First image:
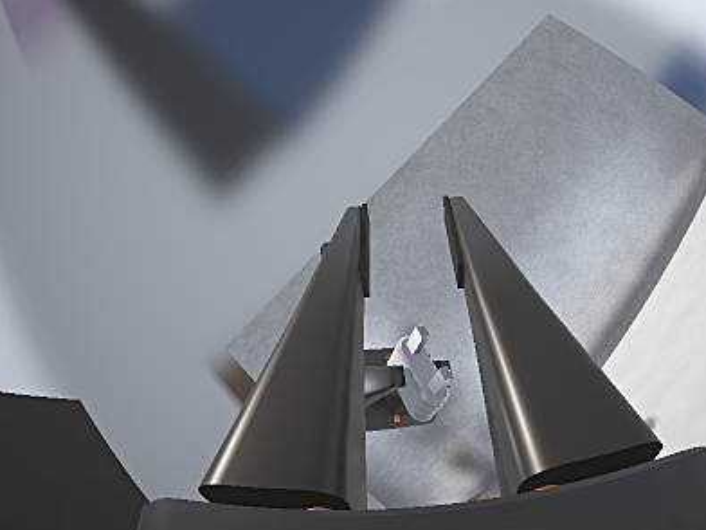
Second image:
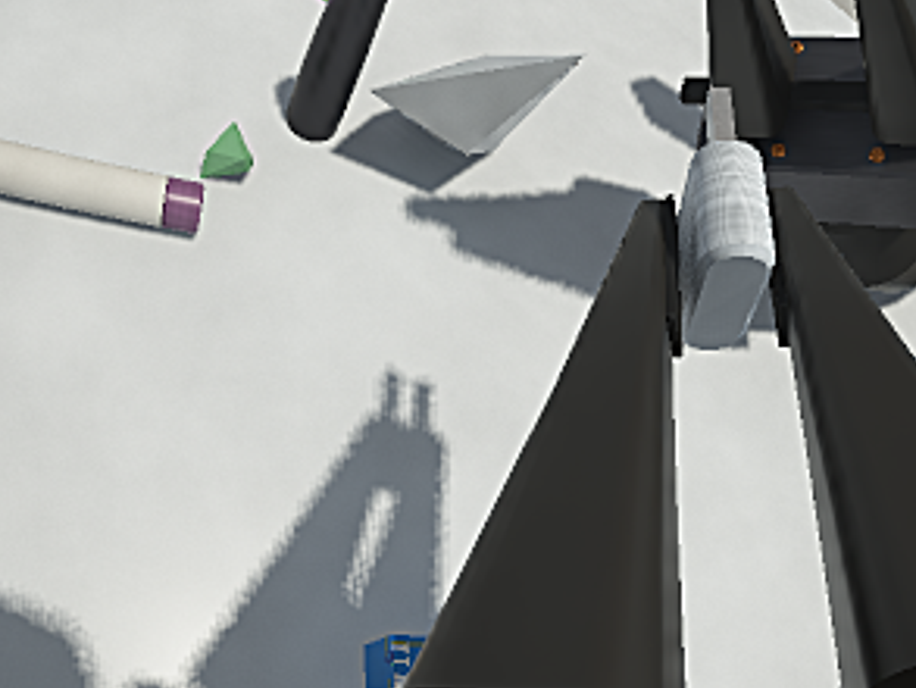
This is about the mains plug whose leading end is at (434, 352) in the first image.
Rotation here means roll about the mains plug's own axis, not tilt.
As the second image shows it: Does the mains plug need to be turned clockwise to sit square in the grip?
no
